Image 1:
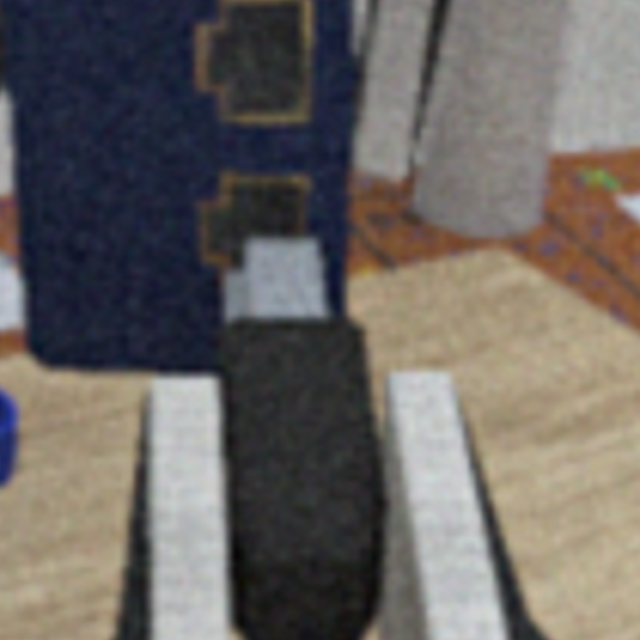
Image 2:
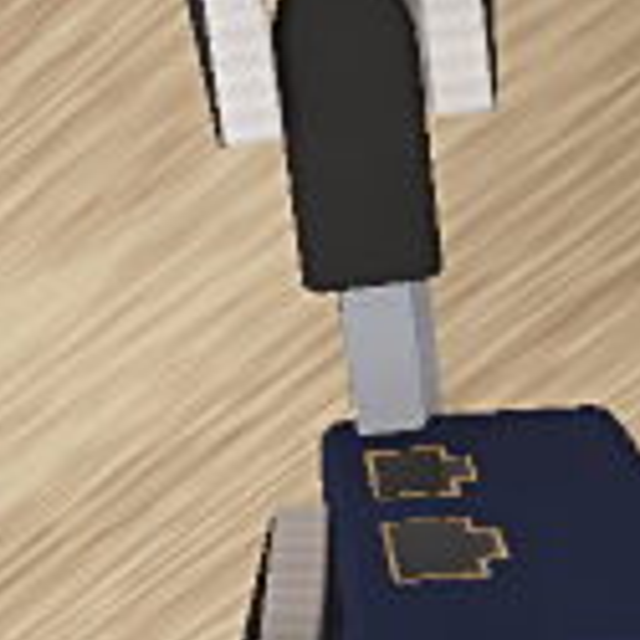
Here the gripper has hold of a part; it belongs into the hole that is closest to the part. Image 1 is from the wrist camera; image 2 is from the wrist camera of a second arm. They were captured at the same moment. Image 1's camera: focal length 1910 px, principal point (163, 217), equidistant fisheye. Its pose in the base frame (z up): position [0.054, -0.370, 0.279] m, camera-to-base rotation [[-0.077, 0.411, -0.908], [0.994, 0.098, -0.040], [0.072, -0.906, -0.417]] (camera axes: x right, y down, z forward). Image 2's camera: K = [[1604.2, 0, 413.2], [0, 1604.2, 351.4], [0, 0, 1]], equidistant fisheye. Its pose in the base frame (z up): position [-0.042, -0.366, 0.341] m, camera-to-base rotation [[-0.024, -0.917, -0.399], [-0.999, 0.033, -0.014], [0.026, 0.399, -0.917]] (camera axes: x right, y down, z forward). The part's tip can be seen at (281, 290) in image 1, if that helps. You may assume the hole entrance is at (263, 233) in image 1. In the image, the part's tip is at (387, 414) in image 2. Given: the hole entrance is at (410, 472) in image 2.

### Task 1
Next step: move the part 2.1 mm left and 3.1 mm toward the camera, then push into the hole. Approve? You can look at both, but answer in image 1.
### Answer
No. Tilt the part's rear end 5° left, pivoting on its tip. Then make that move, and slide it straight in.
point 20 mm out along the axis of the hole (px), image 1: (254, 351)
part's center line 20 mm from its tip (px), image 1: (291, 416)
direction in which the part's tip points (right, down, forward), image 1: [0.00, -0.53, 0.85]
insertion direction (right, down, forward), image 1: [0.09, -0.52, 0.85]
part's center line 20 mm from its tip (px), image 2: (363, 219)
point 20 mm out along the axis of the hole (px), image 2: (405, 276)
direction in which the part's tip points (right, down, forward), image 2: [0.11, 0.95, 0.28]
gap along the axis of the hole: 5.2 mm
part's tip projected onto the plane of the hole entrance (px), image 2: (388, 462)
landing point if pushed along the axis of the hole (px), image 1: (282, 261)
